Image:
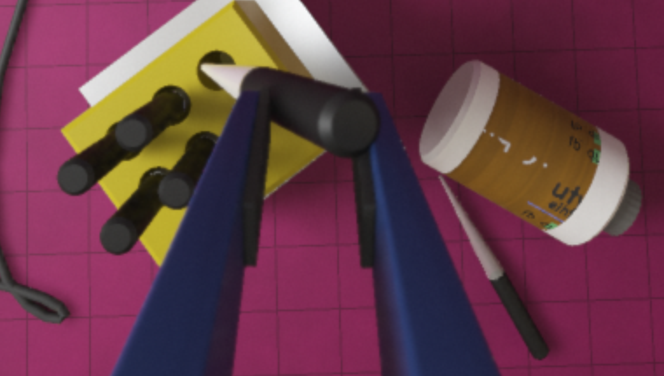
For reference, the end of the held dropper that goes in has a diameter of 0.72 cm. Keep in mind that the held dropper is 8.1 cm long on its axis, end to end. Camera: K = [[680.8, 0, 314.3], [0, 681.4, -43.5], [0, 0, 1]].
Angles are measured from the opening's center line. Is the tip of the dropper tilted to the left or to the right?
The tip is tilted to the left.
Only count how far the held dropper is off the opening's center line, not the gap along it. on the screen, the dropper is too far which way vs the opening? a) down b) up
b
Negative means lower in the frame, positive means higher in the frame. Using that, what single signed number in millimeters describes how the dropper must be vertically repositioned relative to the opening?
-3.0 mm
